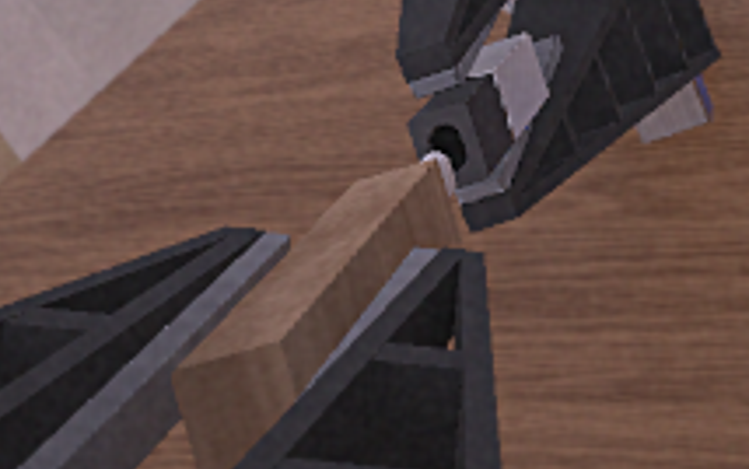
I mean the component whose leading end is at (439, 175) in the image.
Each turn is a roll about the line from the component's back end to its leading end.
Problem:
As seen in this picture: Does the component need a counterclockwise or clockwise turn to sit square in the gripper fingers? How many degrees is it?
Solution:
Clockwise, 22°
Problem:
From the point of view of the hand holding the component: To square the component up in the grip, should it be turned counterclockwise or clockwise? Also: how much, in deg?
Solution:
Clockwise, 22°
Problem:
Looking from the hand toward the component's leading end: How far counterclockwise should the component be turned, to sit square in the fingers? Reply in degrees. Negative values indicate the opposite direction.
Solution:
-22
